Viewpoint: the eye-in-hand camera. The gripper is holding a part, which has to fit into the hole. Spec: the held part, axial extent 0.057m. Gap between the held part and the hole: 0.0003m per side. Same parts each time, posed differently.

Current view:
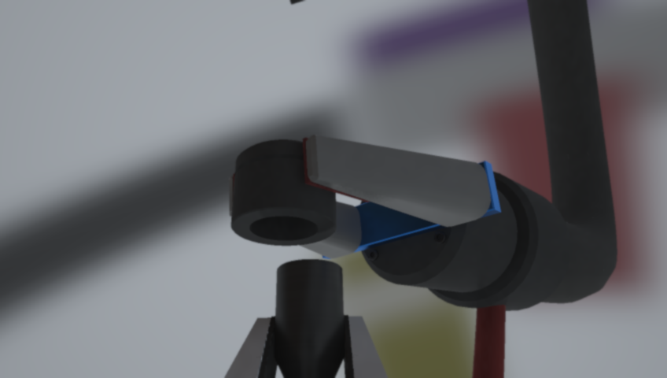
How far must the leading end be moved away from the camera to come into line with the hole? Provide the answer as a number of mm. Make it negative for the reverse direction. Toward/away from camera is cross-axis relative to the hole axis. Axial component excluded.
-8
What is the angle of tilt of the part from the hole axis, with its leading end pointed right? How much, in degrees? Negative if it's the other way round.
-0.1
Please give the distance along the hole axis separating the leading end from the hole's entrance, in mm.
11 mm

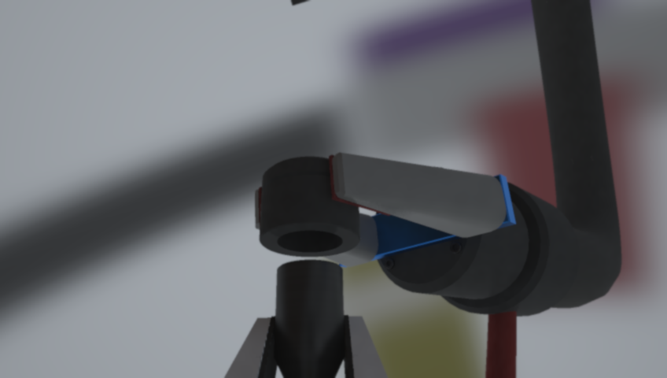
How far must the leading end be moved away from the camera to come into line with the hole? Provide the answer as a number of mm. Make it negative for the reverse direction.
0
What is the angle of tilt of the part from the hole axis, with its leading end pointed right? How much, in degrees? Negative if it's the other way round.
0.0
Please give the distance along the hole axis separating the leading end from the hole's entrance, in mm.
9 mm

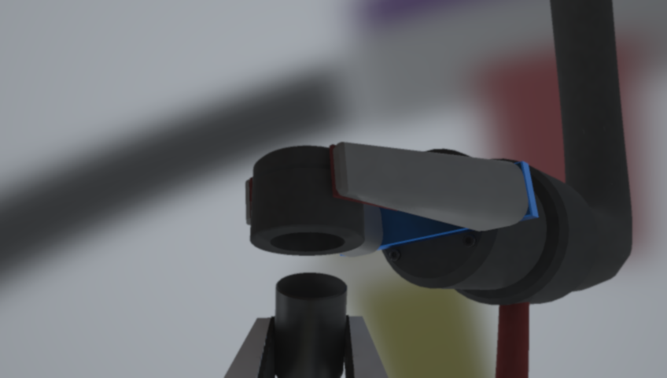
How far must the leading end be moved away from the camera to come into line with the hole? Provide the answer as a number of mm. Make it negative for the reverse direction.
-7
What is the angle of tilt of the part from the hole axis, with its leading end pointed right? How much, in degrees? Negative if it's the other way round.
1.6
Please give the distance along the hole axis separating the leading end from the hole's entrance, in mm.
11 mm

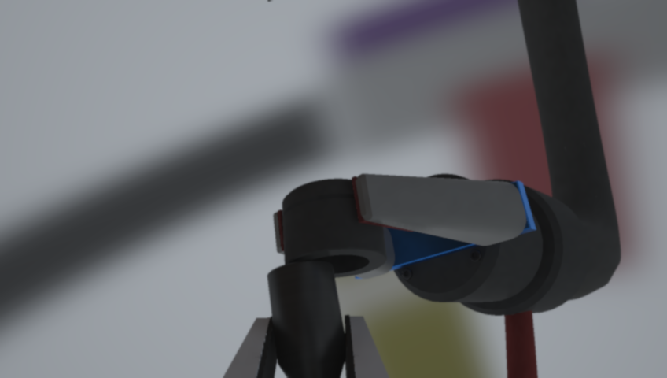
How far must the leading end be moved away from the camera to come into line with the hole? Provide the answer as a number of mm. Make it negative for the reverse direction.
1
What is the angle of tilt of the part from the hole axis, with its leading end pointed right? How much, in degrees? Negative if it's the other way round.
-5.0
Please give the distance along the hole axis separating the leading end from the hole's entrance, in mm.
1 mm
